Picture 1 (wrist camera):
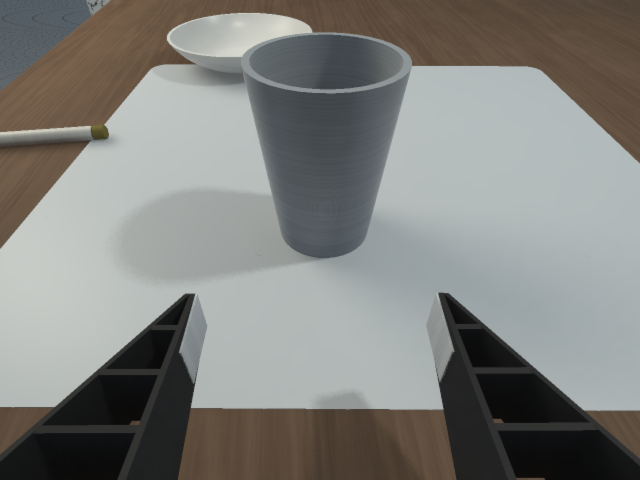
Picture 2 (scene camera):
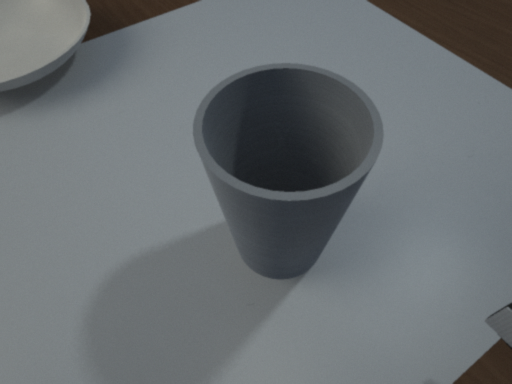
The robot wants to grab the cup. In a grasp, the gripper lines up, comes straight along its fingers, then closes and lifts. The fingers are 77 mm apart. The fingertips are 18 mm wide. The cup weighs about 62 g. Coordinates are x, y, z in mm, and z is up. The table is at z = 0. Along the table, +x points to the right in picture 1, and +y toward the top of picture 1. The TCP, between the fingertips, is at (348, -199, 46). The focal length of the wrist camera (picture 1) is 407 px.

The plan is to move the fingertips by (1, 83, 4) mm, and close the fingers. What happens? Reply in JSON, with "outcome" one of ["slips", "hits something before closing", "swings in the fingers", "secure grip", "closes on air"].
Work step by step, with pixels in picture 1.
Open fingertips: (239, 166) and (398, 166)
Their height above the table: 49 mm
Way in: clear.
The fingers overlap it by 20 mm from their tips.
Width at the pads: 57 mm
Once gripped, the pads press on it about 20° from head-on.
Weight: about 62 g
Center of mass: (324, 159)
The pads can hold that.
Answer: {"outcome": "secure grip"}
